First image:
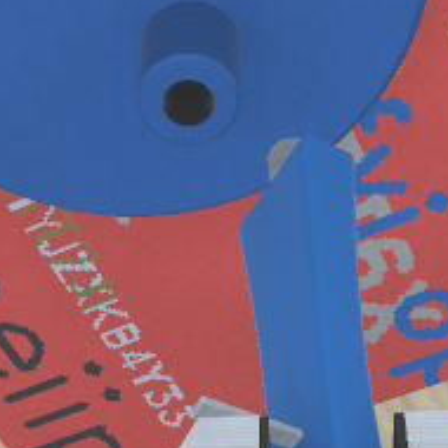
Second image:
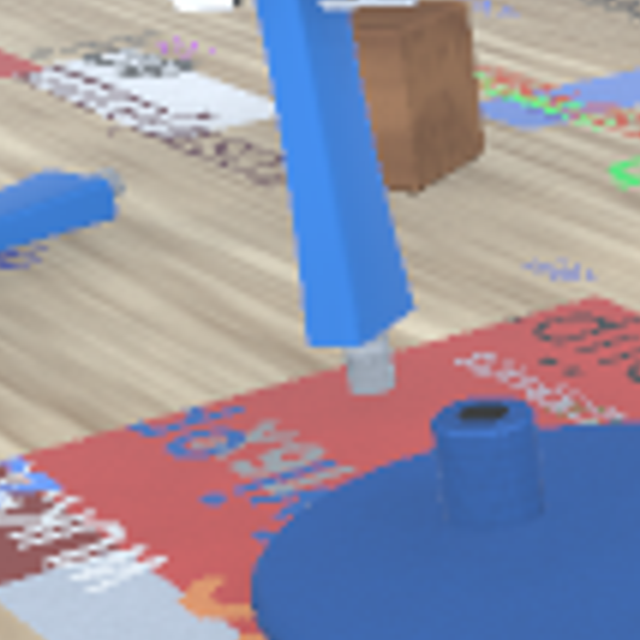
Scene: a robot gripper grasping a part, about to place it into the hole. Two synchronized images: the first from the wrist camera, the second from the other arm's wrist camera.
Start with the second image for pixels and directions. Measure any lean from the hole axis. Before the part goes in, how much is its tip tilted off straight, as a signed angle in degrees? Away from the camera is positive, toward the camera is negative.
-3°
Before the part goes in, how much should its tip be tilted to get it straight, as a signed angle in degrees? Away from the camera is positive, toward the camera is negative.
+3°
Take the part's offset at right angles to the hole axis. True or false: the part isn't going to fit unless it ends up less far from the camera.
True
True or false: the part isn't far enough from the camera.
False
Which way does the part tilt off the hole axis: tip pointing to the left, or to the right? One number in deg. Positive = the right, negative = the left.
+2
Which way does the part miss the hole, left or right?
left
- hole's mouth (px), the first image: (188, 103)
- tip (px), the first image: (290, 155)
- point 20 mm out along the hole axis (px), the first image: (182, 256)
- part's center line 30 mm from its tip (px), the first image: (320, 429)
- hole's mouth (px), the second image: (482, 413)
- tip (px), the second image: (373, 388)
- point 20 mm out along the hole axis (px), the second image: (454, 179)
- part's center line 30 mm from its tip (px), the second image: (306, 25)
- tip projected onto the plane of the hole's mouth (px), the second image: (376, 410)
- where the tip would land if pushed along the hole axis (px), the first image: (290, 142)
